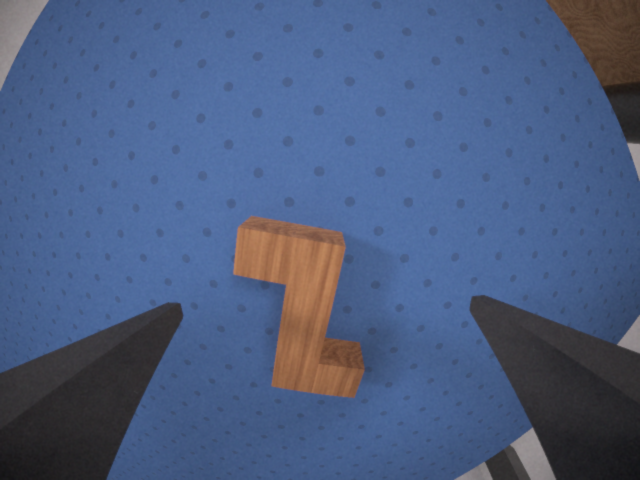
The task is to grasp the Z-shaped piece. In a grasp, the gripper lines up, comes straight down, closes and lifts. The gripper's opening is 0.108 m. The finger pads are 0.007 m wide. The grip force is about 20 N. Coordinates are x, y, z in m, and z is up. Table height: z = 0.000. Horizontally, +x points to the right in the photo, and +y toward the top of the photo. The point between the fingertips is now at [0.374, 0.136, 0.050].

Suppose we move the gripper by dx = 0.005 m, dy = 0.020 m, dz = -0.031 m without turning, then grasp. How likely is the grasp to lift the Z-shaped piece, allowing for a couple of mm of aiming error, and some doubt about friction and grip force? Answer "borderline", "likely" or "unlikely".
unlikely

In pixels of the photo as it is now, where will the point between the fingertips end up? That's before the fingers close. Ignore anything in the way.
[338, 231]

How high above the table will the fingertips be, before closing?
0.019 m

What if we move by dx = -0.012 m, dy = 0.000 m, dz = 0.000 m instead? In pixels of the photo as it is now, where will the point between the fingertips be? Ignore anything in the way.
[291, 311]
